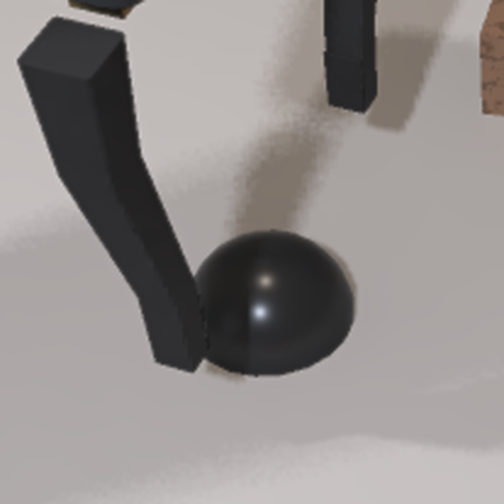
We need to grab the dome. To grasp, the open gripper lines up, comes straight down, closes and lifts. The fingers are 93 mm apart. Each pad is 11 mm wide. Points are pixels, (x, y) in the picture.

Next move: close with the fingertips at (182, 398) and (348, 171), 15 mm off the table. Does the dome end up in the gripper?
No.
